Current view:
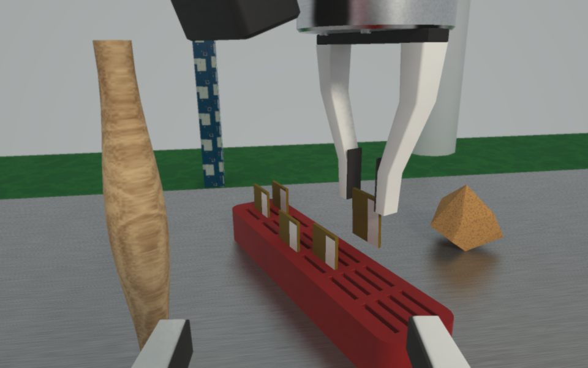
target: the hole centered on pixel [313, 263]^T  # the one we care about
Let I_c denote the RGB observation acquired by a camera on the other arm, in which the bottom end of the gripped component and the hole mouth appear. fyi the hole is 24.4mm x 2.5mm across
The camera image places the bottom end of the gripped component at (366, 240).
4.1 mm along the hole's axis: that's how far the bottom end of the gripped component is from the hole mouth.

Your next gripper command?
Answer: Tilt the gripped component's upper end 2° right and 5° farther from the camera, pivoting on its bottom. Twist it 3° clockwise, as seen from its upper end. Move the gripped component 31 mm left and 25 mm closer to the camera. Then slide it straight in.
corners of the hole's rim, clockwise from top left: (301, 255), (304, 254), (326, 271), (322, 273)
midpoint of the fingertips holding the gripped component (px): (366, 203)
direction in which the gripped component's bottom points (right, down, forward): [0.06, 0.92, 0.39]
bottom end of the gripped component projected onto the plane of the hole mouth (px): (365, 246)
